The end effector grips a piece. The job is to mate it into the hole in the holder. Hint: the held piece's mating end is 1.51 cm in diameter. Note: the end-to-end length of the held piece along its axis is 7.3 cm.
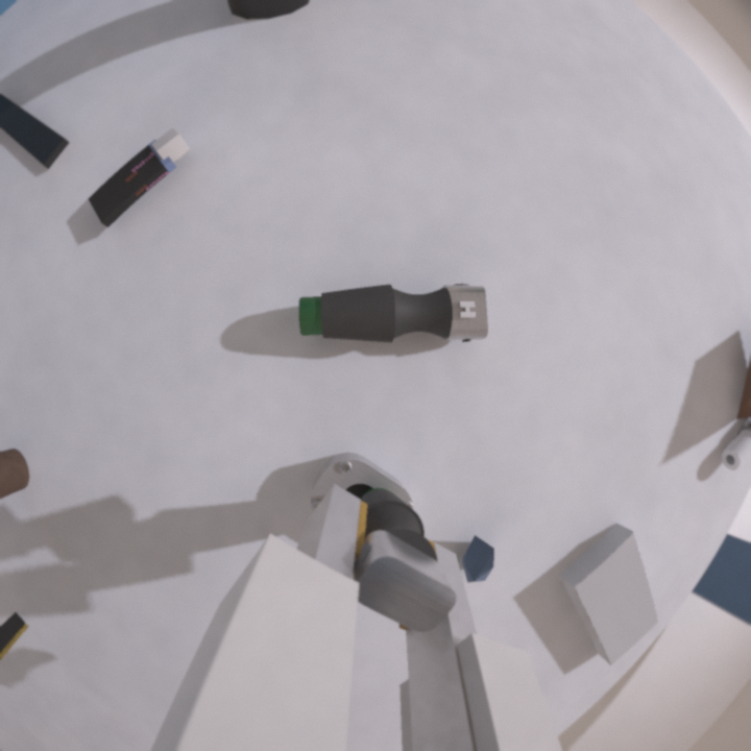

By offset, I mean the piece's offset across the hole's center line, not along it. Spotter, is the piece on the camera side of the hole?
No

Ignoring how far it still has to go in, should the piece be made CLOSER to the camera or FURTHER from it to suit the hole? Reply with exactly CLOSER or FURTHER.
CLOSER

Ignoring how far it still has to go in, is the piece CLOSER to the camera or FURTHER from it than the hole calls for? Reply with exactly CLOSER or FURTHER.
FURTHER

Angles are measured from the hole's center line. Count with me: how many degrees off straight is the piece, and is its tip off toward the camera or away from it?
4 degrees, away from the camera.

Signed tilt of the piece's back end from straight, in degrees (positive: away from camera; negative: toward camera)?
-4°

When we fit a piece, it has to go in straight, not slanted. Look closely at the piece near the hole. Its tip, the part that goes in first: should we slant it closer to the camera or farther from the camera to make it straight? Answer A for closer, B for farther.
A

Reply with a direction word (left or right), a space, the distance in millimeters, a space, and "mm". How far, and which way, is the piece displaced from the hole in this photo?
right 6 mm
